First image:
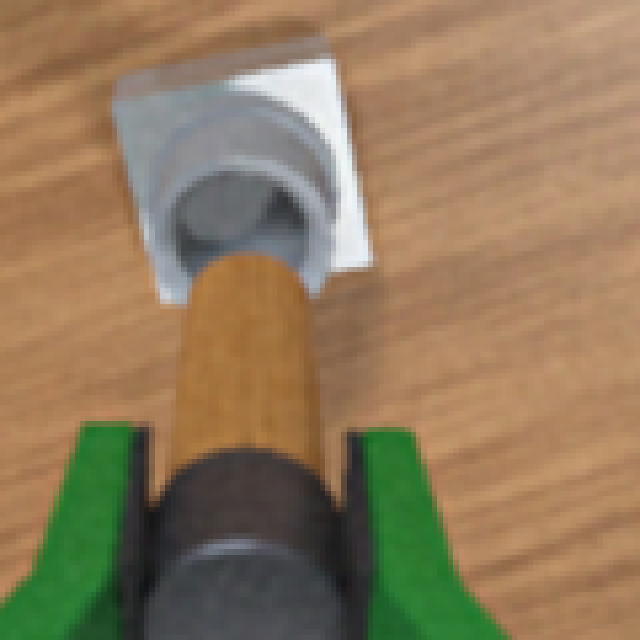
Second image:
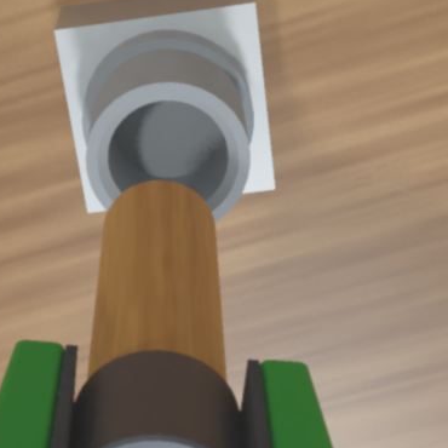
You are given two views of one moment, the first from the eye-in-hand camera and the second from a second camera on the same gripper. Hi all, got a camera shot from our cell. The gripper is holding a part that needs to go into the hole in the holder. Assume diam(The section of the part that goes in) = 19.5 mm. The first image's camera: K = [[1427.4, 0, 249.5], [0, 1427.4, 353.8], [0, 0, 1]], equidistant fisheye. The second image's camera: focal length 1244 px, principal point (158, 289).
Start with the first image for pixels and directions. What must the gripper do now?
It's lined up and straight, so slide it straight in.
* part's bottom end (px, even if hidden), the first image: (248, 305)
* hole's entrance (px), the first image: (241, 243)
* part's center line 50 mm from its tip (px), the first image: (246, 482)
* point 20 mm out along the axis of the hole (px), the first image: (240, 293)
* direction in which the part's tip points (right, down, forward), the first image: [0.01, -0.46, 0.89]
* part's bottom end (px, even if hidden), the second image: (159, 227)
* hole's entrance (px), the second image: (168, 161)
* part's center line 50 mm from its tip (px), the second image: (156, 382)
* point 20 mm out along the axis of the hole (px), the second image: (168, 204)
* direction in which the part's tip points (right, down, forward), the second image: [0.01, -0.47, 0.88]
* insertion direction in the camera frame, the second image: [0.01, -0.47, 0.88]
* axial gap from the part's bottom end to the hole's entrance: 27 mm
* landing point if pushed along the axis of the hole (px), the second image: (160, 167)
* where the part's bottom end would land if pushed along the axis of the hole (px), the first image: (250, 236)
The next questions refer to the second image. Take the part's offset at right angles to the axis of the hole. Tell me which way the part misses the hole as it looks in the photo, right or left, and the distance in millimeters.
Left, 1 millimeter
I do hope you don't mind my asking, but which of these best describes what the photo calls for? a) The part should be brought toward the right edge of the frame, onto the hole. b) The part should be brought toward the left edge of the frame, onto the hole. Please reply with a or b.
a
